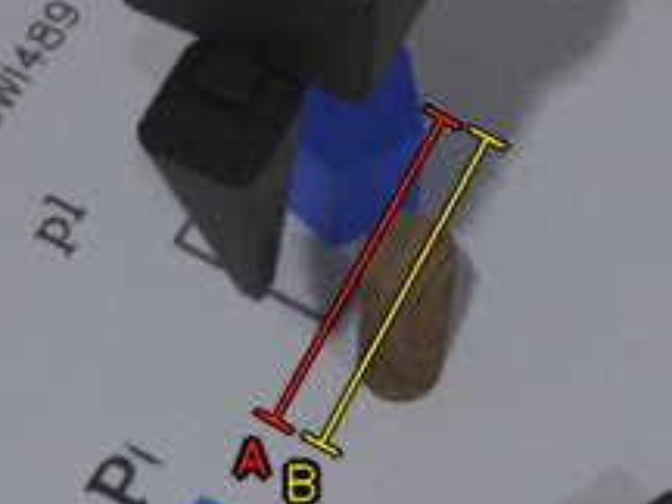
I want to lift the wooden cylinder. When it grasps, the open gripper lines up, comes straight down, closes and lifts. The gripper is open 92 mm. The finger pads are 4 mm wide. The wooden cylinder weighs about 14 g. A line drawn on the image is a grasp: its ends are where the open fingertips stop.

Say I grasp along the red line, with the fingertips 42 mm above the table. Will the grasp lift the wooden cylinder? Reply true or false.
false
